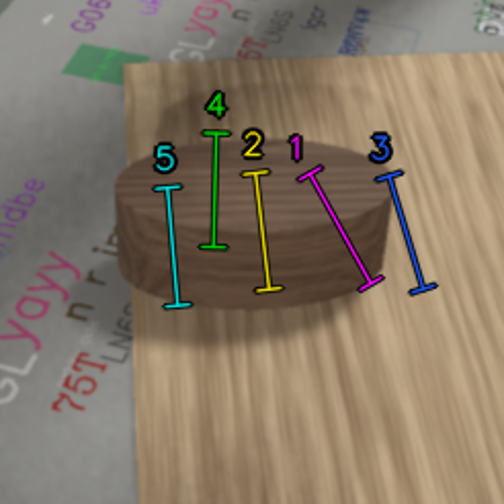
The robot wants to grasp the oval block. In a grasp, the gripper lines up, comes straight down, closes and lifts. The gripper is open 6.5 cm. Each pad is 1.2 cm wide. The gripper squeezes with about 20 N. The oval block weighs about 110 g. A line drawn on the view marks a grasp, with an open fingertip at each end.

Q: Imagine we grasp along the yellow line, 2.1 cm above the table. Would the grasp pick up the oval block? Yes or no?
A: Yes
